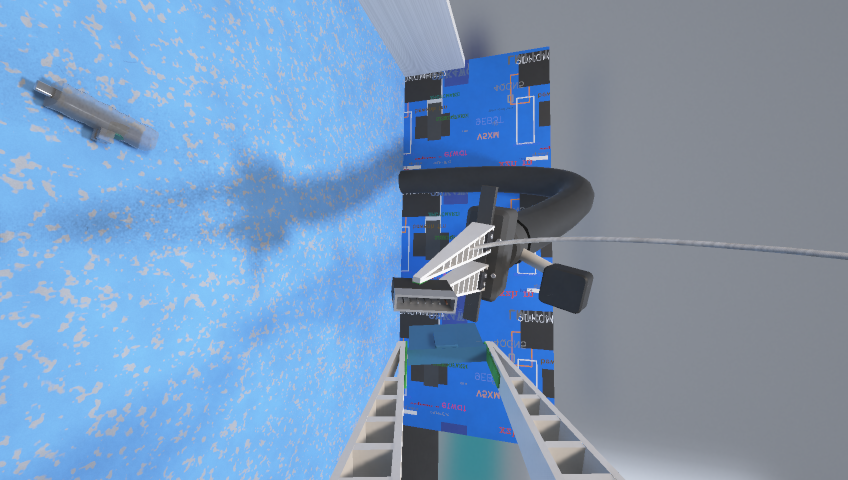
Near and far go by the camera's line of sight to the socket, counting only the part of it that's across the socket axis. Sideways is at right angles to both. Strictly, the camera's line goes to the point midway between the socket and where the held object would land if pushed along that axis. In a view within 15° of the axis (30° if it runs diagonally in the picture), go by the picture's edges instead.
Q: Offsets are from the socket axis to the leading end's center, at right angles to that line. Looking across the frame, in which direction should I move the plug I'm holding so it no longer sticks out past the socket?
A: To the left.
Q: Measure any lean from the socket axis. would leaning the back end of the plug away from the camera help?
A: yes
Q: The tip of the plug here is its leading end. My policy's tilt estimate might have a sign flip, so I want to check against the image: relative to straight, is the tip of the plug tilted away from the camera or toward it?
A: The tip is tilted away from the camera.
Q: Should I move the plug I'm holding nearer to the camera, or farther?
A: I should move it nearer.
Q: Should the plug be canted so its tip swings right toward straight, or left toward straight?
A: Left
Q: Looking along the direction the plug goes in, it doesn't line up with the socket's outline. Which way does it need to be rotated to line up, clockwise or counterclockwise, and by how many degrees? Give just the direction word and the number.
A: clockwise 8
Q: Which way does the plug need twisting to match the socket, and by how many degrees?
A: Clockwise, 8°
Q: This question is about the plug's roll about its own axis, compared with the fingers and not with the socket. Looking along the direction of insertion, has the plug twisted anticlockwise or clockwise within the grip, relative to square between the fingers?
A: anticlockwise
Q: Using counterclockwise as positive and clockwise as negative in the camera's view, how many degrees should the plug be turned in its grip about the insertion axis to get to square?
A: -3°
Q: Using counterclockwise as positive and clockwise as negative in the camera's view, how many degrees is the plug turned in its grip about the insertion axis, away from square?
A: +3°
